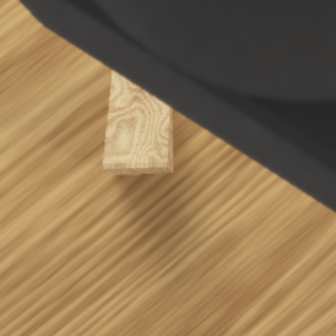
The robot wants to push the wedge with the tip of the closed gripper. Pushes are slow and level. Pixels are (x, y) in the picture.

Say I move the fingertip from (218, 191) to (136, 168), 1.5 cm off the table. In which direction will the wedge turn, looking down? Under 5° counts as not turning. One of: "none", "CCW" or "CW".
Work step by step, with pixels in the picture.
In the picture, it goes mostly left.
The center of mass is at (140, 133).
The push's line passes below the center of mass.
Pushing left, below the center of mass, turns it clockwise.
Answer: CW
